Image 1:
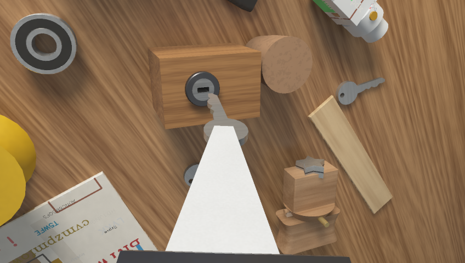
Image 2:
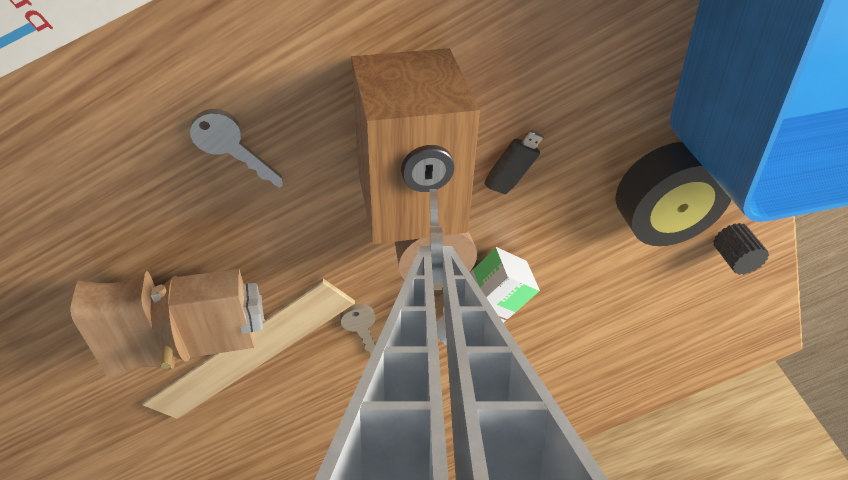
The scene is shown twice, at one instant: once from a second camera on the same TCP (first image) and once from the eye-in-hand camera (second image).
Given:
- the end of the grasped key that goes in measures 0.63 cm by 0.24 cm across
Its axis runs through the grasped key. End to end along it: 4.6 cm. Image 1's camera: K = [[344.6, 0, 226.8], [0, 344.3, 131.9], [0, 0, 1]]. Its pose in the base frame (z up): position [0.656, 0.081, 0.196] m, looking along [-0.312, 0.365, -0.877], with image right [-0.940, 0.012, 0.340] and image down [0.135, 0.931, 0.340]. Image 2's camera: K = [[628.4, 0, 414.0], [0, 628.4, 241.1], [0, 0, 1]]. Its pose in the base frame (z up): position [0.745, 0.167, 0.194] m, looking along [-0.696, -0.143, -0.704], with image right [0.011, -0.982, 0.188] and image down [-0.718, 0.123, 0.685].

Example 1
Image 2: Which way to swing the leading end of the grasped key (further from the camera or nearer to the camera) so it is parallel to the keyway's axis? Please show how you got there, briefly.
Leading end at [432, 191]
30 mm back along its center line: [435, 244]
If it were straight, that would be at [453, 251]
The difference has a component of 10.9 px nearer to the camera
At about 2.23 px/mm, that's 10.9 / 2.23 = 4.9 mm
Its back end leans asin(4.9 / 30) = 9° that way, so its leading end points further from the camera
Answer: Nearer

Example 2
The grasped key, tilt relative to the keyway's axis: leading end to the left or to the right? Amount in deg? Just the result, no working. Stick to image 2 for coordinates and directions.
9° right

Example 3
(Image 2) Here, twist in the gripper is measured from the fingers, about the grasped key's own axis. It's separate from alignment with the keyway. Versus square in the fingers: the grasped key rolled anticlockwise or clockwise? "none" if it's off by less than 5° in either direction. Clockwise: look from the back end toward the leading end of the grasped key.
none
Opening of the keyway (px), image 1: [203, 89]
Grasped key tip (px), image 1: [209, 95]
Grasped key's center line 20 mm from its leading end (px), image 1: [217, 114]
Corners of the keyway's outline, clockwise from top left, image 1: [197, 87], [209, 86], [209, 91], [197, 92]
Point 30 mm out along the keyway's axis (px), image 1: [221, 104]
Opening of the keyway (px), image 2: [428, 171]
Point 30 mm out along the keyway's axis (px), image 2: [448, 228]
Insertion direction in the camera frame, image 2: [-0.19, -0.68, 0.70]
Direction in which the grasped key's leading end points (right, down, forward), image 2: [0.00, -0.61, 0.79]
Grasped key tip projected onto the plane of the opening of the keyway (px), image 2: [427, 173]
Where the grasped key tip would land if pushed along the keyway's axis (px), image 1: [204, 90]

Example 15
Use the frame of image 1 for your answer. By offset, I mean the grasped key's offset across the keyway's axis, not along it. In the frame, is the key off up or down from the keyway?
down

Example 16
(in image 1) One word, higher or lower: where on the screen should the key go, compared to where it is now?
higher
